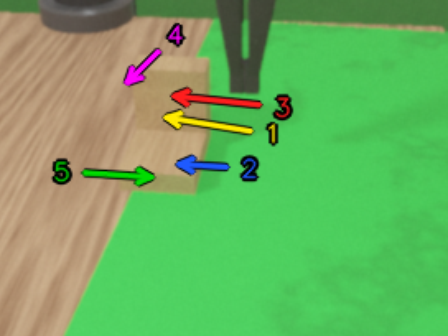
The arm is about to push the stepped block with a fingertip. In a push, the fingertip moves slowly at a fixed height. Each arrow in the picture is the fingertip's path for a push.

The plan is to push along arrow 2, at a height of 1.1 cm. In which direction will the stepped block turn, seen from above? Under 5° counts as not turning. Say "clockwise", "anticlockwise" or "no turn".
clockwise

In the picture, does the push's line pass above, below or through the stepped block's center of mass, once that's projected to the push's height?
Below it

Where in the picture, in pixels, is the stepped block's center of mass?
(170, 123)

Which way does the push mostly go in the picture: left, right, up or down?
left

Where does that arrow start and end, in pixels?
From (226, 167) to (179, 164)
